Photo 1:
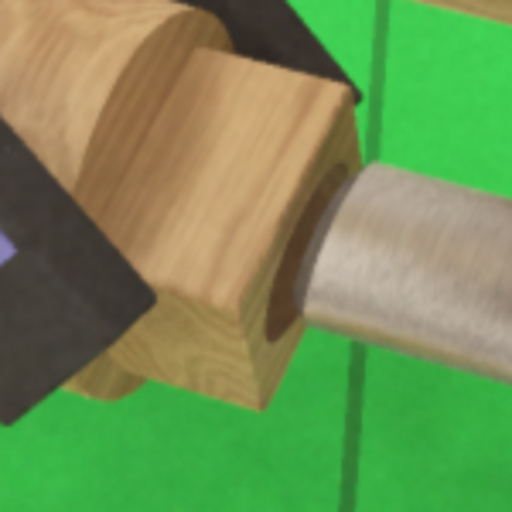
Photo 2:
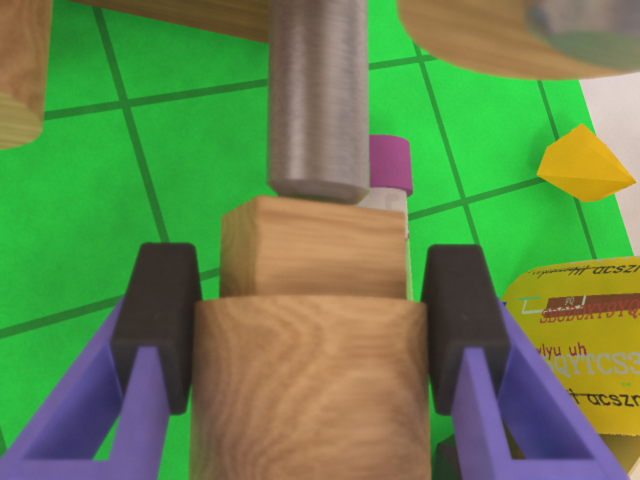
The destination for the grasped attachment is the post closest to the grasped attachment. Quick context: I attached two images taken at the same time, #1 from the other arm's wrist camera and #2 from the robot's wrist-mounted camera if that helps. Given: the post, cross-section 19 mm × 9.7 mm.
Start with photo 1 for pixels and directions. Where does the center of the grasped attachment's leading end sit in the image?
(307, 251)
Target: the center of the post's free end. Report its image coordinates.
(323, 238)
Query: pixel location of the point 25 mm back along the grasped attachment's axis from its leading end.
(73, 185)
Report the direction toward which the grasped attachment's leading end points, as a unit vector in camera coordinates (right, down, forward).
[0.93, 0.29, -0.21]
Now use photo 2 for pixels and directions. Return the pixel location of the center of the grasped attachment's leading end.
(312, 214)
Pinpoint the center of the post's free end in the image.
(318, 199)
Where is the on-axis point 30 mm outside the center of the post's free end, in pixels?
(318, 379)
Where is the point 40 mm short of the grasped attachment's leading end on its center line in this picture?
(310, 454)
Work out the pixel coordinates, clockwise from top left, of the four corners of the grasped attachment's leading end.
(219, 216), (258, 193), (408, 212), (354, 230)
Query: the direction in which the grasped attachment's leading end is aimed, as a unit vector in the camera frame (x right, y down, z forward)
[0.00, -0.98, 0.18]
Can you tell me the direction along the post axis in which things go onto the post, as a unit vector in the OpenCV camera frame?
[0.00, -0.98, 0.18]
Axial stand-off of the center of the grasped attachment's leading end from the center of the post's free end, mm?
2.0 mm
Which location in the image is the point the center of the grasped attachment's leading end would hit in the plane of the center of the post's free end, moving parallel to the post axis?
(312, 203)
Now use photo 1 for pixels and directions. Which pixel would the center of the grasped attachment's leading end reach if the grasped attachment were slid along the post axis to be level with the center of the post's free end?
(326, 256)
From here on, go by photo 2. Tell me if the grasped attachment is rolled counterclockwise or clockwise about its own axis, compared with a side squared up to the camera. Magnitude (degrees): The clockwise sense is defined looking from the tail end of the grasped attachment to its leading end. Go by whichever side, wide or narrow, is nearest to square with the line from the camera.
clockwise, 26 degrees
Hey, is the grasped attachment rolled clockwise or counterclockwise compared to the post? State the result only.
clockwise
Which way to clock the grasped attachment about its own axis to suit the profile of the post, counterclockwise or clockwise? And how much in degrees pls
counterclockwise, 2 degrees
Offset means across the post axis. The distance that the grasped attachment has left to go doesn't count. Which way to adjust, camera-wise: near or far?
Near.
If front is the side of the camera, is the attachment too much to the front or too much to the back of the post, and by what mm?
Too much to the back, 2.5 mm.
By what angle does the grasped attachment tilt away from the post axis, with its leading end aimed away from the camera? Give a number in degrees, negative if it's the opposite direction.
0
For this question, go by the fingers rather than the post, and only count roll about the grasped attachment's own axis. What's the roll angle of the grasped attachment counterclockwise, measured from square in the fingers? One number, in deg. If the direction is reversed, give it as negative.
-26
